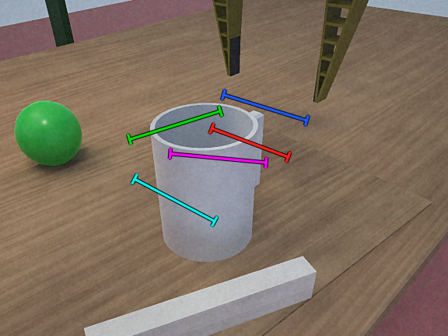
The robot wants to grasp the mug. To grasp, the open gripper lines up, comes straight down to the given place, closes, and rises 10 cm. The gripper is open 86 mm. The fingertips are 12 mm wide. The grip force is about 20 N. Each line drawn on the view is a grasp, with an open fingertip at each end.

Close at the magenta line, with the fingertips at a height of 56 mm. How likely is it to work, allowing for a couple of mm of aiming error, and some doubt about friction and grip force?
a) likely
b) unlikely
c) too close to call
a
